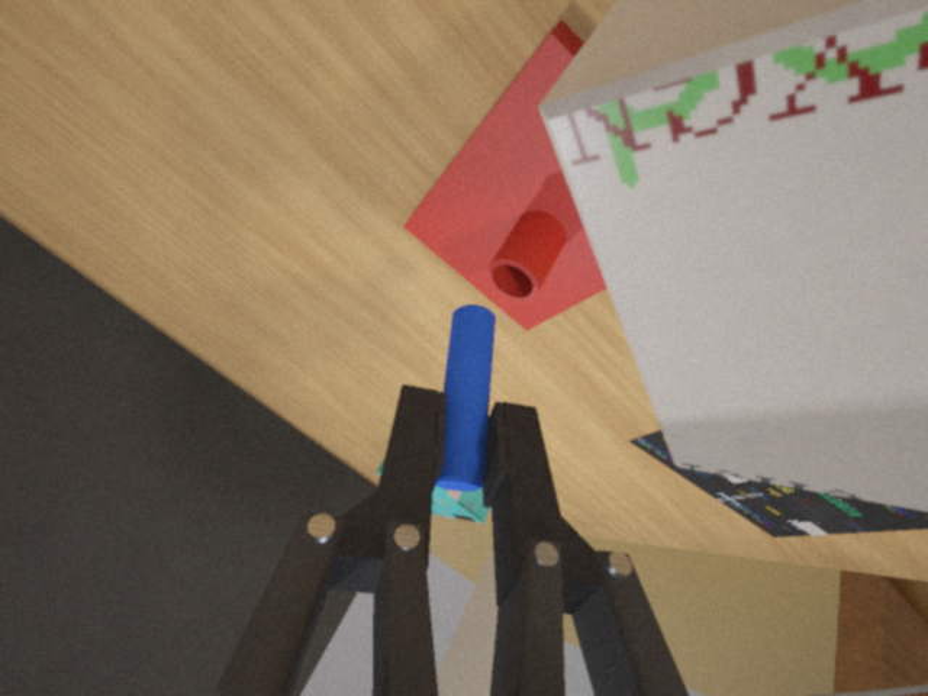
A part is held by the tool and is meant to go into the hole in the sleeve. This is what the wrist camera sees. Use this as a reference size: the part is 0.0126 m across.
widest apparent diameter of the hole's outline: 44 px
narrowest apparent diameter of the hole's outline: 28 px
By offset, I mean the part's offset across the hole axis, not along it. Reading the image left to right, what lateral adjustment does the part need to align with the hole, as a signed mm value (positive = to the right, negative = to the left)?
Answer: +4.5 mm
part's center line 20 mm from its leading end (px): x=468, y=377
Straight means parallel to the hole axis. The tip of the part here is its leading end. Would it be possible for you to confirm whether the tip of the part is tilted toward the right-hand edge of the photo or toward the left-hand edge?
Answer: It is tilted toward the left-hand edge.
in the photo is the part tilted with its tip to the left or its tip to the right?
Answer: left
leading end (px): x=474, y=314
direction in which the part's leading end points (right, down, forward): [0.09, -0.88, 0.46]
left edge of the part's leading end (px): x=456, y=310
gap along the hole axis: 12.5 mm
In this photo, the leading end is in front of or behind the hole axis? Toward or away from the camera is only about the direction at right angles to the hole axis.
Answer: behind
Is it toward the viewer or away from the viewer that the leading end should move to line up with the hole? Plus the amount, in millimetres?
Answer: 6.1 mm toward
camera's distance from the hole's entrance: 14.4 cm
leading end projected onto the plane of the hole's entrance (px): x=492, y=285
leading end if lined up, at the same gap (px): x=494, y=312
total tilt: 22 degrees
